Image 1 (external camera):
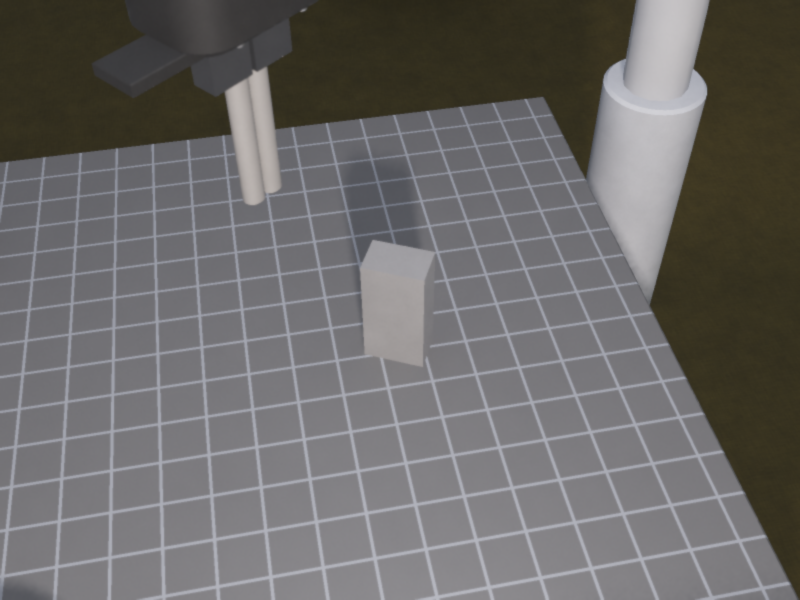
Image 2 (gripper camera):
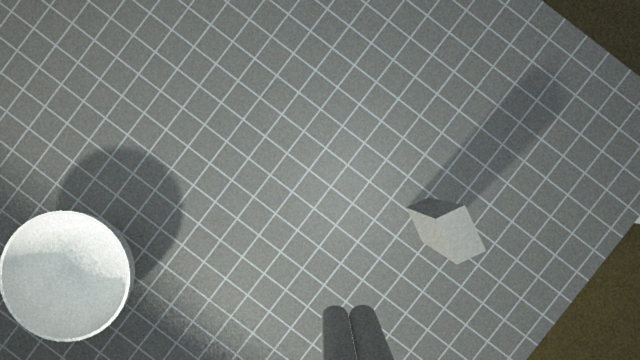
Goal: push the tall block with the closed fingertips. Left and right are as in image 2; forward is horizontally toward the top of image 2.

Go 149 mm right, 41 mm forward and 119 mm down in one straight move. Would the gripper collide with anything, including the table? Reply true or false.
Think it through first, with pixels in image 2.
Path of the gripper's tip: [348, 316] to [523, 194]
Height above the table: 209 mm to 90 mm
Nothing is in the way.
Answer: false
